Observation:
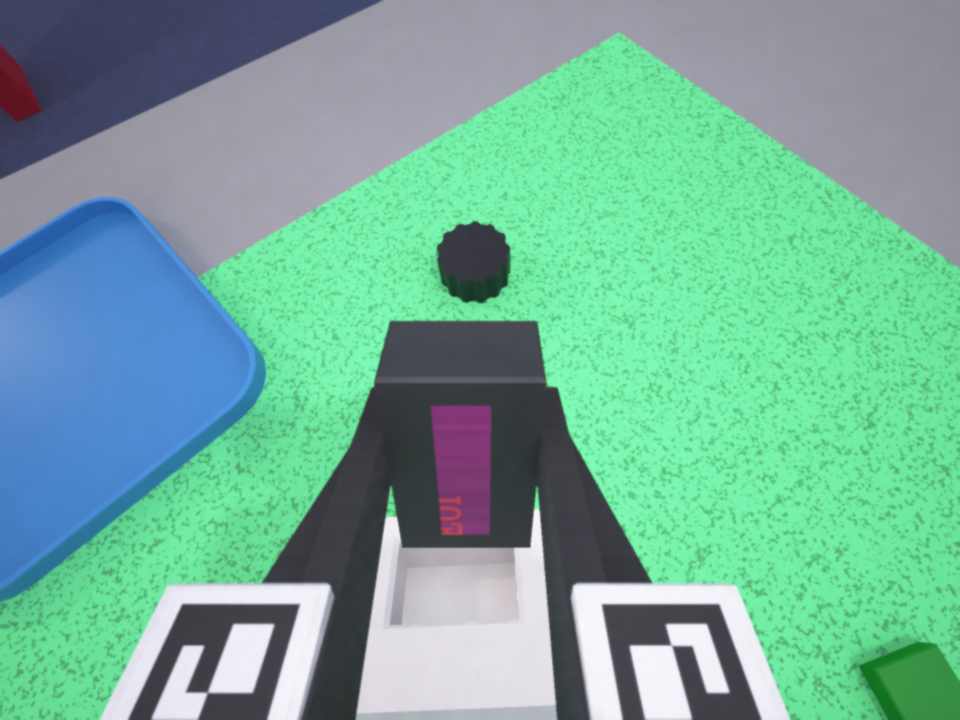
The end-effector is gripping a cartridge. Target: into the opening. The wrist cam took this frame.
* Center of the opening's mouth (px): [454, 575]
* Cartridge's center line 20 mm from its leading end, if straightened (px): [458, 450]
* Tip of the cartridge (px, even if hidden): [467, 514]
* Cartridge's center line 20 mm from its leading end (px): [465, 447]
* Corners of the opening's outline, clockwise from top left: [398, 540], [513, 534], [518, 617], [388, 622]
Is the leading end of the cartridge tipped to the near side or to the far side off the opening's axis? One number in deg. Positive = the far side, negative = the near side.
-1
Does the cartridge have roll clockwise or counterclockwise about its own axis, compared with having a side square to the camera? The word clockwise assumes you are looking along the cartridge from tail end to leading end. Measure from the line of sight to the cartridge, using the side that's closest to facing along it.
Clockwise
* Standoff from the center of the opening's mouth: 26.6 mm
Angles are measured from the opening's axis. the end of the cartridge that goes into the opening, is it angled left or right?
left
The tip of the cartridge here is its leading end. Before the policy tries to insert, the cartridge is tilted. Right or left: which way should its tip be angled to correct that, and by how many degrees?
Right, 4 degrees
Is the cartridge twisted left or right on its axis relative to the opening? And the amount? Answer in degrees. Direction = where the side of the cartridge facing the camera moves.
1 deg left
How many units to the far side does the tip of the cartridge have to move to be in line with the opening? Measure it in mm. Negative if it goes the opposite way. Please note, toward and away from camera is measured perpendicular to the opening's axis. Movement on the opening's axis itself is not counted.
1.8
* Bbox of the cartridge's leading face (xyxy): [405, 485, 527, 546]
